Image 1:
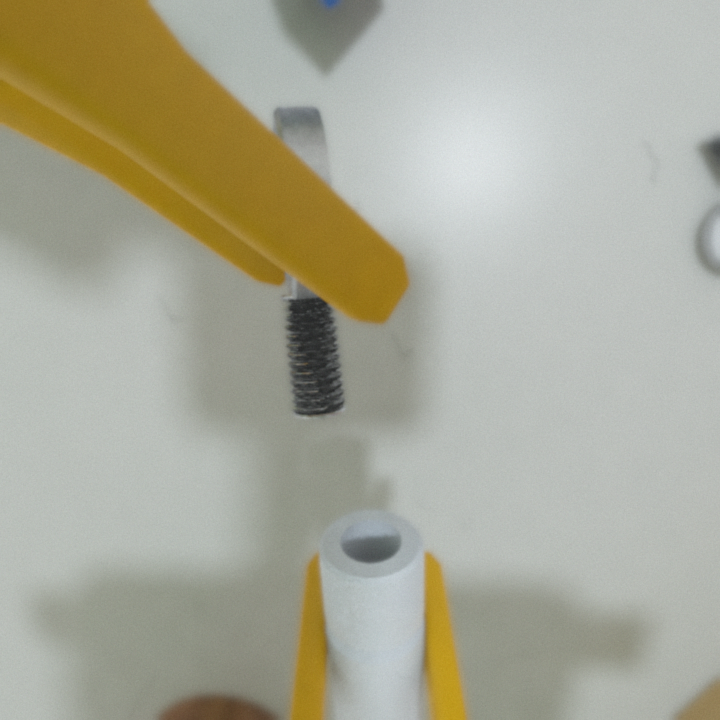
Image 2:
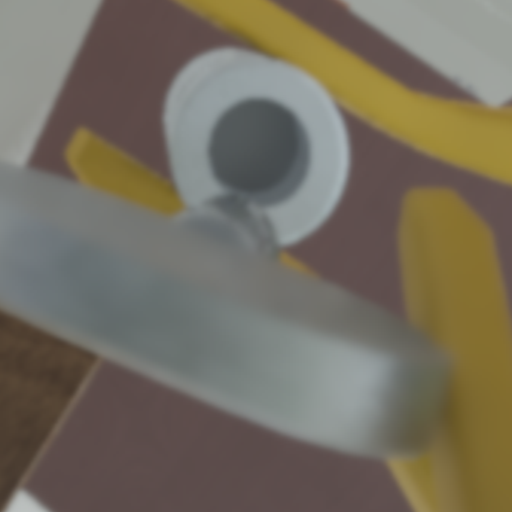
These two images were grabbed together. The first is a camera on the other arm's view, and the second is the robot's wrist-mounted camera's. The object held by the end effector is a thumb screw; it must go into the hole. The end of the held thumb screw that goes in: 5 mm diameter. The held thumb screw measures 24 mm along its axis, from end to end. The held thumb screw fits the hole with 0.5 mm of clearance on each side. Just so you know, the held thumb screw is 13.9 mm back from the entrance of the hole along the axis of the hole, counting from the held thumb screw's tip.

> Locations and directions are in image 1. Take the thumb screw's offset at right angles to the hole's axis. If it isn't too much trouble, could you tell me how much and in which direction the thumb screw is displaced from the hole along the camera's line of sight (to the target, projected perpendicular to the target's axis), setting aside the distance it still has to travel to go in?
0.8 mm away from the camera
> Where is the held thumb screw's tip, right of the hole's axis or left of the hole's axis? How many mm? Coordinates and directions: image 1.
Left, 4.0 mm
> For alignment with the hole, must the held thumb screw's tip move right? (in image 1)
Yes
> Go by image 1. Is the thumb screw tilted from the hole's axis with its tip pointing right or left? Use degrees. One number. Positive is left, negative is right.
-1
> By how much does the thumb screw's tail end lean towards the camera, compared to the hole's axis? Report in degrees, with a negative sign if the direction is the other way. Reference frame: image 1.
-10
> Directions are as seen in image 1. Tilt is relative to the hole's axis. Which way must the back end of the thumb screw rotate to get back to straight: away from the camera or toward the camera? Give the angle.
Toward the camera, 10°
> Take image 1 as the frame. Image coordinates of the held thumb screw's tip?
(319,412)
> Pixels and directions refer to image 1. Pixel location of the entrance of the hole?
(371,540)
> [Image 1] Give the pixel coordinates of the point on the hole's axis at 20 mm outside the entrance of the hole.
(361,346)
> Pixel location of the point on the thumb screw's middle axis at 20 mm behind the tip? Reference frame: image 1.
(295,176)
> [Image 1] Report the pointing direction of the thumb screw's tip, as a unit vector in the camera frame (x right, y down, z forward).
[0.08, 0.98, 0.17]
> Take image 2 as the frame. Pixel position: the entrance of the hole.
(259,152)
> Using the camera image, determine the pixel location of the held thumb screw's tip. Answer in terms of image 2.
(230,250)
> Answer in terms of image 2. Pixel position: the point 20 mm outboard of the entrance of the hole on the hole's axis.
(293,193)
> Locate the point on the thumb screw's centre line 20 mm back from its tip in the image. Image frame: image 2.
(167,305)
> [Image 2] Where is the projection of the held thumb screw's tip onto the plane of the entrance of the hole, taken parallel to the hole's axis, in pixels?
(216,212)
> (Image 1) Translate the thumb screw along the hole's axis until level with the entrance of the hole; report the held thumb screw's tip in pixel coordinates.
(330,537)
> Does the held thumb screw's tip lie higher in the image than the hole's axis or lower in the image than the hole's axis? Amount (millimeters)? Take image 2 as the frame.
Lower, 3.2 mm
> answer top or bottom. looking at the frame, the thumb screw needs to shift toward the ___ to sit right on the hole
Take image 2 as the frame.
top
